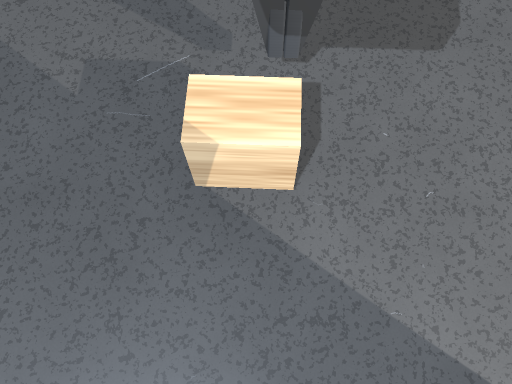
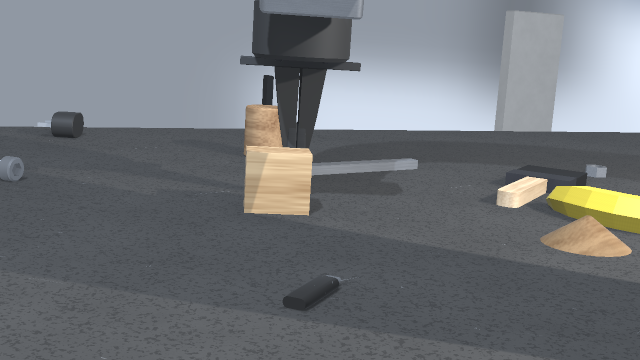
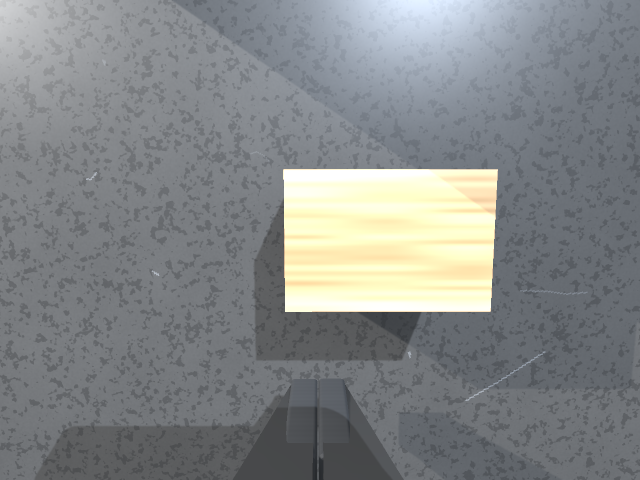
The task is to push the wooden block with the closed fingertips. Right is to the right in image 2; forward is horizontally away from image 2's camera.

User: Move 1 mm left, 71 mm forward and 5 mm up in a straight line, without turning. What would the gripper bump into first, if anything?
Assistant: Nothing
